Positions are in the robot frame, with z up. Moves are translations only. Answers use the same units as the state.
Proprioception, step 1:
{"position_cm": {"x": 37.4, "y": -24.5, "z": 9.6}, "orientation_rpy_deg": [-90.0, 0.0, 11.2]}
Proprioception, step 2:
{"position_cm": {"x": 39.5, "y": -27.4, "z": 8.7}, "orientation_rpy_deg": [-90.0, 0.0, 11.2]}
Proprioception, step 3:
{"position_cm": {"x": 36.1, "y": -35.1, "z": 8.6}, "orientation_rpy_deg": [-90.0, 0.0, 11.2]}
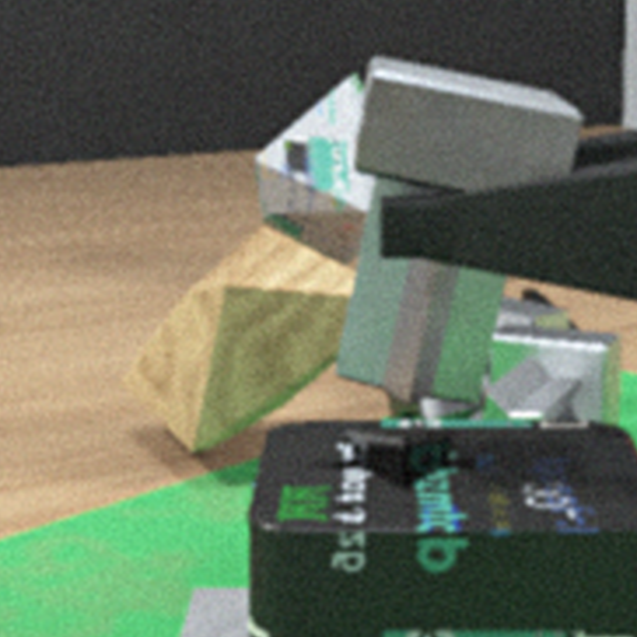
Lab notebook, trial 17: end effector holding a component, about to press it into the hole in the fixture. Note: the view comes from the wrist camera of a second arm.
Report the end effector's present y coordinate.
-35.1 cm

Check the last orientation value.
[-90.0, 0.0, 11.2]
